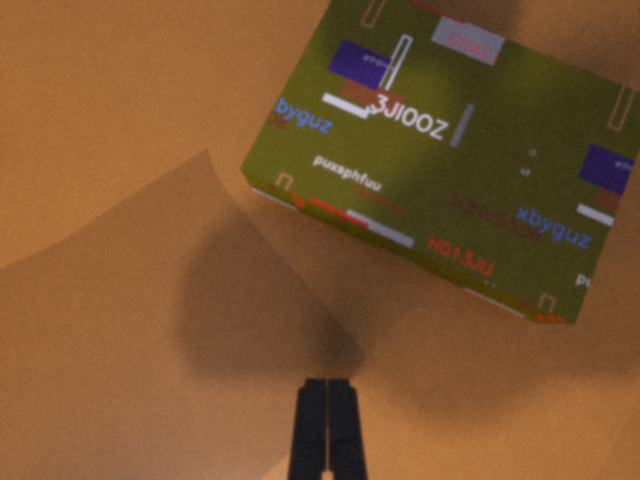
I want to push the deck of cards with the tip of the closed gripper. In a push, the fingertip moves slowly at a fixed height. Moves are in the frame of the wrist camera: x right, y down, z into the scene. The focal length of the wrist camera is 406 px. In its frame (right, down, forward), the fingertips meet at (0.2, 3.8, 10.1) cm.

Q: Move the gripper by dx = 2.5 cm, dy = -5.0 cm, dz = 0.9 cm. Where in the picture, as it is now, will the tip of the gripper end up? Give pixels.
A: (418, 197)

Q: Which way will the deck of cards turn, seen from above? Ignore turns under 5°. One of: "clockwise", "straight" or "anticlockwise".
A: straight
